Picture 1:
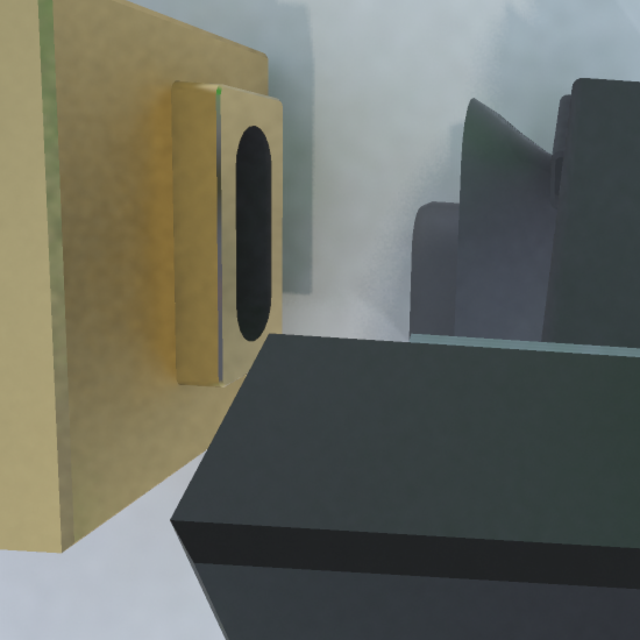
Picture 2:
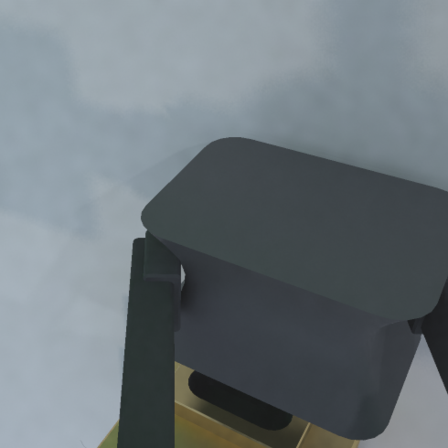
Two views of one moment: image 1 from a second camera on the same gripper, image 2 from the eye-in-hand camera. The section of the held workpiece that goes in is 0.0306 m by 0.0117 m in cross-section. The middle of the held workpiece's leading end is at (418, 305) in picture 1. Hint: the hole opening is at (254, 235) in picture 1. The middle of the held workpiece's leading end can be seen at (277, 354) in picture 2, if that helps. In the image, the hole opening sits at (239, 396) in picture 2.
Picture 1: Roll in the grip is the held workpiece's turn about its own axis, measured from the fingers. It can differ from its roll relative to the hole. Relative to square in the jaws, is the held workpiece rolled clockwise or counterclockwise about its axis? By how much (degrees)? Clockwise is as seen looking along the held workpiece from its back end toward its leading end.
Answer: 30° clockwise
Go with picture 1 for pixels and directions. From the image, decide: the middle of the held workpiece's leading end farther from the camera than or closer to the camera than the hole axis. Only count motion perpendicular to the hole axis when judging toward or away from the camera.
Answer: farther
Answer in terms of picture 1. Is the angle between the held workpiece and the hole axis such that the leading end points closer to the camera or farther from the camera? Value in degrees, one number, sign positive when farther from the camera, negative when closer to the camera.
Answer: 0
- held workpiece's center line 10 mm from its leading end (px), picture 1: (486, 310)
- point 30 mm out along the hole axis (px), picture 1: (463, 249)
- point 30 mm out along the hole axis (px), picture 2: (247, 324)
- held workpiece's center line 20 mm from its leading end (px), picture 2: (287, 297)
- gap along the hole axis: 23.8 mm
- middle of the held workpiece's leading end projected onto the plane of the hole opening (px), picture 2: (267, 410)
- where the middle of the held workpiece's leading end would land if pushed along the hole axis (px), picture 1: (254, 294)
